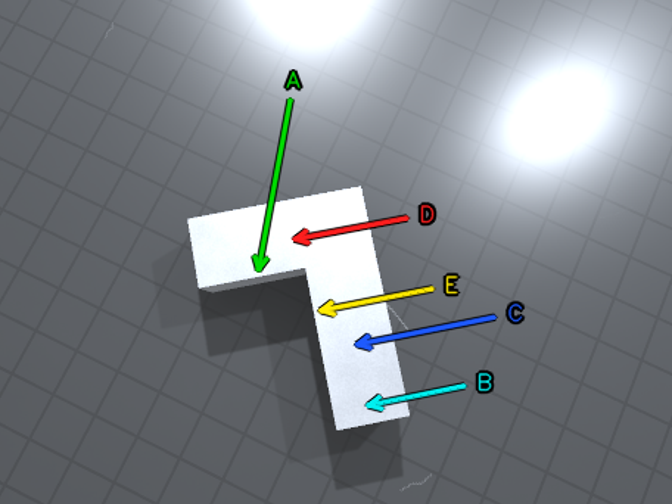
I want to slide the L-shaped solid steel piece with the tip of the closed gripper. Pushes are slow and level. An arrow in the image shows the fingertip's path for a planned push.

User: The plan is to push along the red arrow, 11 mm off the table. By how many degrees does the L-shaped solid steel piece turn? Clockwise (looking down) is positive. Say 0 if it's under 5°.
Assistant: -37
